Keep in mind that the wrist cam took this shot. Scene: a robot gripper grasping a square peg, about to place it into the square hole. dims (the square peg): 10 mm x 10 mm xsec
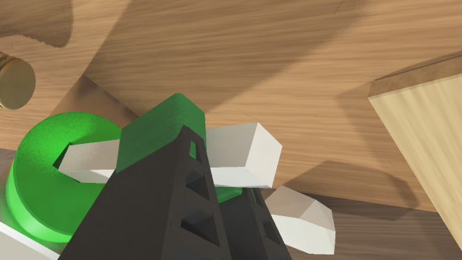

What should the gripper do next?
Tilt the square peg's rear end 16° left and 10° up in the image, pivoting on its tip. Twist it 11° clockwise, as seen from its rear end. Move the square peg 2 mm up in the image. Then slide it straight in.
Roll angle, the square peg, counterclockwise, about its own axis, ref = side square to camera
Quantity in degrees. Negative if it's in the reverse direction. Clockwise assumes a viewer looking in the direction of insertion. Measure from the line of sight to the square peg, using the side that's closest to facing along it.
-29
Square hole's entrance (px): (74, 162)
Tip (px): (75, 164)
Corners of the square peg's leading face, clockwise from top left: (69, 145), (92, 158), (81, 182), (57, 170)
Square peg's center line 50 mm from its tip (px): (165, 160)
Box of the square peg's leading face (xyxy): [57, 145, 92, 182]
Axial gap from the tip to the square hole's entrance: 3 mm
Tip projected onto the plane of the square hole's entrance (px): (73, 166)
